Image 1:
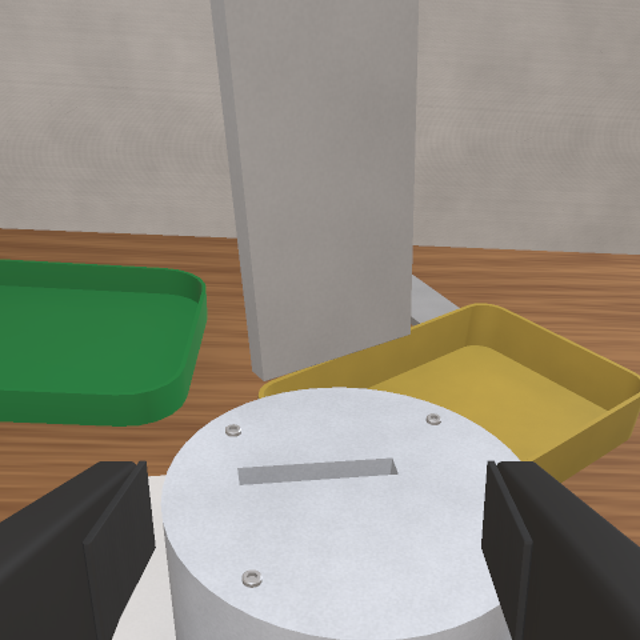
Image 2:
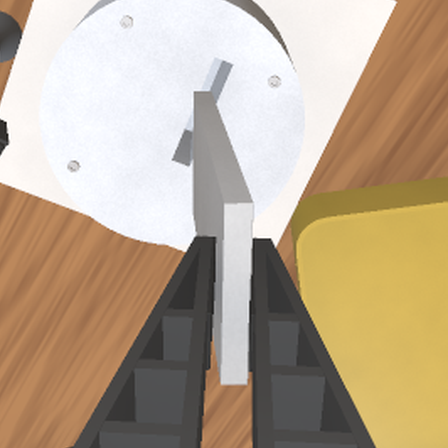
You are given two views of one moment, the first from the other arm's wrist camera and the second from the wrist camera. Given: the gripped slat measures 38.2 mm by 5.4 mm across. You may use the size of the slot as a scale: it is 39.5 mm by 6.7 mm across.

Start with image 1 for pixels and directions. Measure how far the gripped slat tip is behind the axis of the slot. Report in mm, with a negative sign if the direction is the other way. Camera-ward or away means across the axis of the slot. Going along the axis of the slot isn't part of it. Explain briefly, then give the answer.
Image 1: tip at (334, 352), slot at (318, 471)
Image 2: tip at (201, 152), slot at (201, 113)
Let g be the gap along the axis, d the offset away from image 1's camera, and s the offset to the right in image 1
s ≈ 2.1 mm
In image 1 it looks 26.7 mm out along the axis: 0.78 g + 0.62 d = 26.7
In image 2 it looks 0.6 mm across the axis (right is positive): 0.86 d - 0.52 s = 0.6
Solving: g = 32.7 mm, d = 2.0 mm
Answer: +2.0
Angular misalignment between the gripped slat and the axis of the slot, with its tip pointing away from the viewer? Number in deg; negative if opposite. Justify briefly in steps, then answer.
If it were straight, the gripped slat would be seen about 60° from end-on
It's seen about 62° from end-on
Its rear end leans 62 - 60 = 2° away from the viewer, so its tip points toward the viewer
Answer: -2
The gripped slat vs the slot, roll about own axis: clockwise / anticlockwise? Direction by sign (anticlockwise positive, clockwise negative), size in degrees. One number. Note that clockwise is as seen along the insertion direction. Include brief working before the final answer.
Across its tip, its midline runs from (258, 377) to (403, 330)
Matched to the slot, that would run from (248, 362) to (416, 343)
So it's rolled about 22° anticlockwise
Answer: +22
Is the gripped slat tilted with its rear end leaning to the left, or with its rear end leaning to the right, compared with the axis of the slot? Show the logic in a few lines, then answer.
Tip at (334, 352)
50 mm back along its center line: (324, 110)
If it were straight, that would be at (349, 113)
The difference has a component of 25.3 px to the left
At about 5.44 px/mm, that's 25.3 / 5.44 = 4.7 mm
Its rear end leans asin(4.7 / 50) = 5° that way, so its tip points to the right
Answer: left
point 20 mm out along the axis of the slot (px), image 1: (322, 403)
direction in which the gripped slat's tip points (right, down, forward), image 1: [0.02, 0.80, 0.59]
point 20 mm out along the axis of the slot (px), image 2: (200, 131)
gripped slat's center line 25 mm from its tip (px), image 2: (207, 177)
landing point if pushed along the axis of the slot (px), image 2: (203, 121)
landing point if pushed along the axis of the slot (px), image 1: (327, 466)
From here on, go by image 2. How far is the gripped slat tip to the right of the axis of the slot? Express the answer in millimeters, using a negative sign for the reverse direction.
+0.6
